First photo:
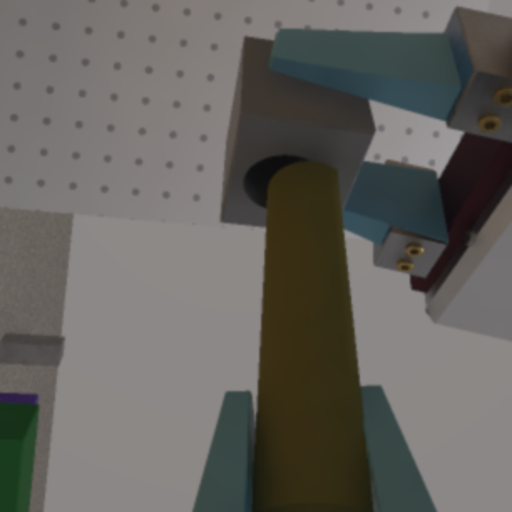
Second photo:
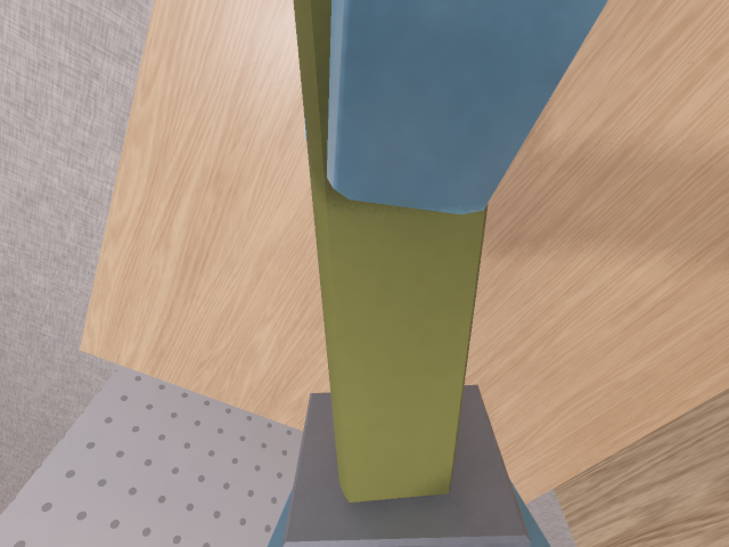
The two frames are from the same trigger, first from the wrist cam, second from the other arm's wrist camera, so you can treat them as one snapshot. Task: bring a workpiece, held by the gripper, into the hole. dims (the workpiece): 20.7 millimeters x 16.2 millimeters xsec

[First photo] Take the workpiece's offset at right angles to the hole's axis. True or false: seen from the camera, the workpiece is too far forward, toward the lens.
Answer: False
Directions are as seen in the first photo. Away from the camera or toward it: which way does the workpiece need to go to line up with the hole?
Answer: toward
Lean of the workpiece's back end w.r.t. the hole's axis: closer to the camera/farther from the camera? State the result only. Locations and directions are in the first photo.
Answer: closer
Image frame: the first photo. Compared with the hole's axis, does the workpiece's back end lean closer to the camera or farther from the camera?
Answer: closer
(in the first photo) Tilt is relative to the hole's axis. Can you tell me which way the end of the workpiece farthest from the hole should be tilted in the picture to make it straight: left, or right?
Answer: Right
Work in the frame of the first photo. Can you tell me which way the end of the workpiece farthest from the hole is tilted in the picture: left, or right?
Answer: Left
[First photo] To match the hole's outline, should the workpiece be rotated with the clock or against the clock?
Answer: with
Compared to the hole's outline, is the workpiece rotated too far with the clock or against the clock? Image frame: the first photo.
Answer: against
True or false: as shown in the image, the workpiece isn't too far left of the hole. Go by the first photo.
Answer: True
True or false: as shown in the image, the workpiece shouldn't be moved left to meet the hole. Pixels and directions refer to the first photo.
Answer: False
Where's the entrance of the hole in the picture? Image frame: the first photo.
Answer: [284, 184]
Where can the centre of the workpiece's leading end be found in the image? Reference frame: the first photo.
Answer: [308, 189]
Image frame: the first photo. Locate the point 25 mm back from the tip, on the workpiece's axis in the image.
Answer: [311, 270]
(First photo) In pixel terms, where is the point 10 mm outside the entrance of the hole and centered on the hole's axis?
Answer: [285, 215]
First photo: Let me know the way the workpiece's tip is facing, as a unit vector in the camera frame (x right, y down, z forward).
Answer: [0.06, -0.59, 0.81]
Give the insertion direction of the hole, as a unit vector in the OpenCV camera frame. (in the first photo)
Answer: [0.02, -0.64, 0.77]
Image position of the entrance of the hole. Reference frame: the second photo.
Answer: [390, 442]
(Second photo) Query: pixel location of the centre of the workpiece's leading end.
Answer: [394, 469]
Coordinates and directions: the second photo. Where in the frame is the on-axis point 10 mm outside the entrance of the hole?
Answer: [388, 409]
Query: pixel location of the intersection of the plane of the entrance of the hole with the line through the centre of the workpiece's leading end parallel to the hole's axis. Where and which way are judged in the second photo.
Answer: [394, 472]
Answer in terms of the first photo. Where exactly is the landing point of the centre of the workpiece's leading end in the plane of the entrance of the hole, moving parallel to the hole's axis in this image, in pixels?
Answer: [308, 186]
